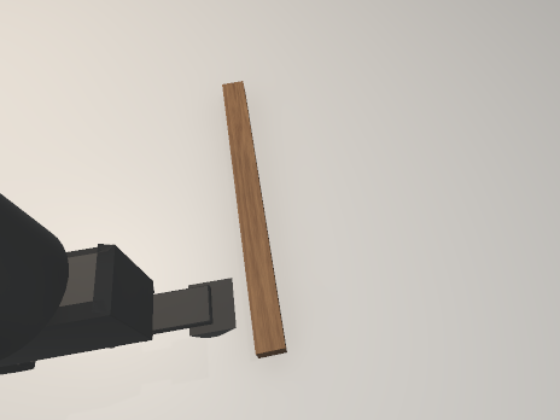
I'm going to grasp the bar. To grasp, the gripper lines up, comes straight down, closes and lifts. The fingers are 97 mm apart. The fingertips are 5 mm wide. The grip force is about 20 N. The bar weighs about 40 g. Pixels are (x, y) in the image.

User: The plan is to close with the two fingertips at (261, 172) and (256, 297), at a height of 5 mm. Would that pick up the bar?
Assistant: No.
